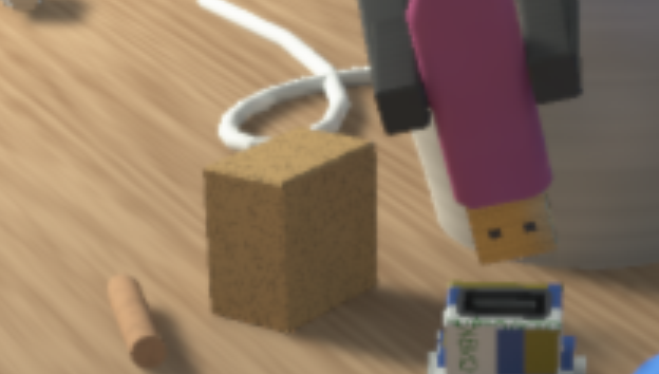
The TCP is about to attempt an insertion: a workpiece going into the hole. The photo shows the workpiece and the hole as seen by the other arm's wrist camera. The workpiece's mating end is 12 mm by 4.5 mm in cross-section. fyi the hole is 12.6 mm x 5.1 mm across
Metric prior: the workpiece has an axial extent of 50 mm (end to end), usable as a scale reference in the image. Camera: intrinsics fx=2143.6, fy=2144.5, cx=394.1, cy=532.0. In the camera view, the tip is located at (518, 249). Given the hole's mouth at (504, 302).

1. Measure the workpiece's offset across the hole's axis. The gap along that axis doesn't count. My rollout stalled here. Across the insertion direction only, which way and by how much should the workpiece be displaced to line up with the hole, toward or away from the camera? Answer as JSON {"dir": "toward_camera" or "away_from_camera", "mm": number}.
{"dir": "toward_camera", "mm": 2.1}
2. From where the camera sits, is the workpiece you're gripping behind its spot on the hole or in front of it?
Behind
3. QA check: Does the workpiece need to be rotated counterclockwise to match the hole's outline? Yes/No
No
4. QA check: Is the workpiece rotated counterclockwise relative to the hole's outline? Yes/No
Yes
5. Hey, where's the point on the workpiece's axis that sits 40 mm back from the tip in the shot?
(465, 31)
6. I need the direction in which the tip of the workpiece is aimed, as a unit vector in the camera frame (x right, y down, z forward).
[0.22, 0.66, 0.72]
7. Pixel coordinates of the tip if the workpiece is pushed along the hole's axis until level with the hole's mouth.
(518, 293)
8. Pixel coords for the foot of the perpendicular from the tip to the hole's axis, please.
(504, 258)
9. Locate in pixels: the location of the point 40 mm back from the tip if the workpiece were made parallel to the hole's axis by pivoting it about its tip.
(518, 26)
